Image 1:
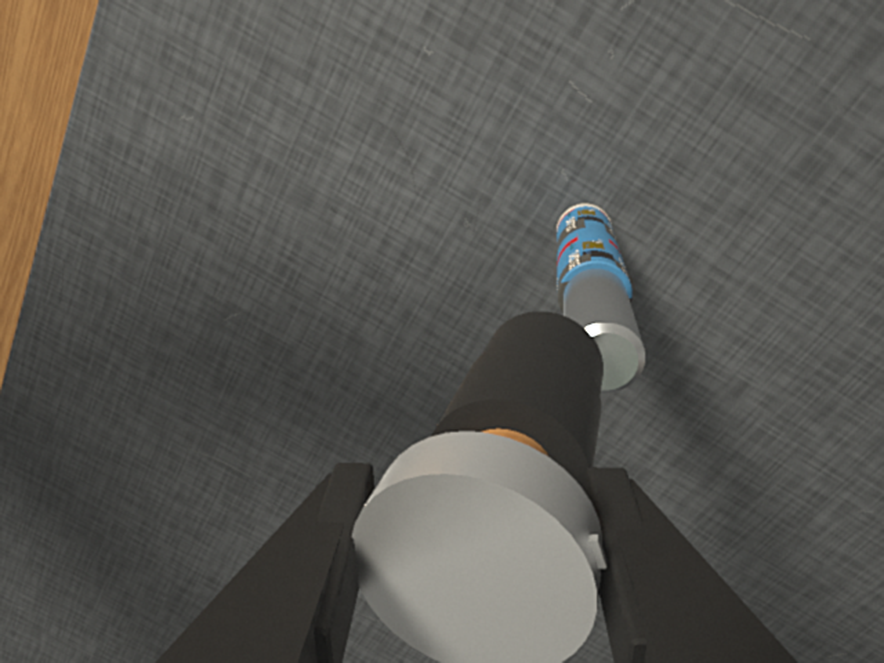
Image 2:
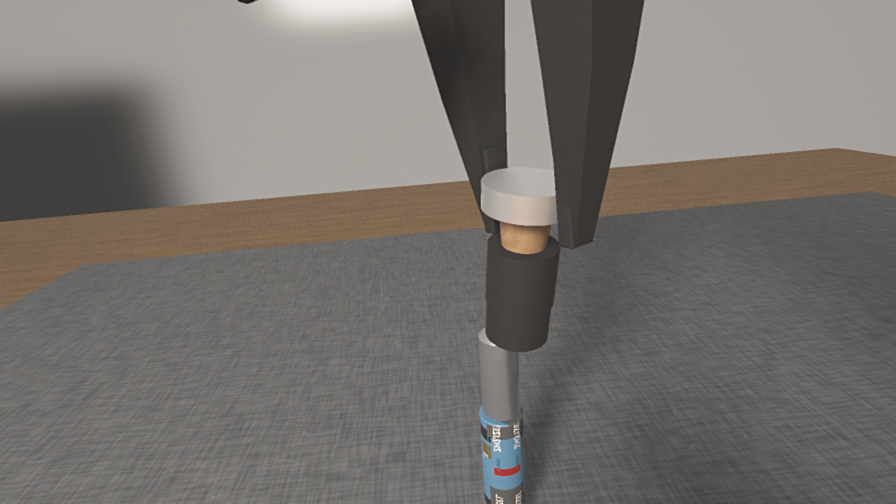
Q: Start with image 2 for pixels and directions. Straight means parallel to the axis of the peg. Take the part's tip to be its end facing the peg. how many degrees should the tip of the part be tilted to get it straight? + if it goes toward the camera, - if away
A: +6.0°
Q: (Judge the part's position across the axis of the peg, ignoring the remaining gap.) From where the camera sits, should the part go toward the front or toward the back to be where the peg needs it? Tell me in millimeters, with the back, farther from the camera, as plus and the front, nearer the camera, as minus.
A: +13.6 mm
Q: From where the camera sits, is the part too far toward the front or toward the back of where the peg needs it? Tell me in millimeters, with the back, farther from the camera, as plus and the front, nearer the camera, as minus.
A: -13.6 mm
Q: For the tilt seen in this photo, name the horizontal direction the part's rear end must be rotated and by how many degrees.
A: Left, 4.9°
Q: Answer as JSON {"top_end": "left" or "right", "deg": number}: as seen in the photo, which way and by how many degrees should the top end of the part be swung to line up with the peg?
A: {"top_end": "left", "deg": 4.9}
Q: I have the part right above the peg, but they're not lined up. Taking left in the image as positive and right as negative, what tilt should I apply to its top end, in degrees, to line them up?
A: 4.9°
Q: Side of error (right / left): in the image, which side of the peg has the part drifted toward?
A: Right
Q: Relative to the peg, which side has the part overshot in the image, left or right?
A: Right
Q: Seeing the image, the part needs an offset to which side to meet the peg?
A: The left
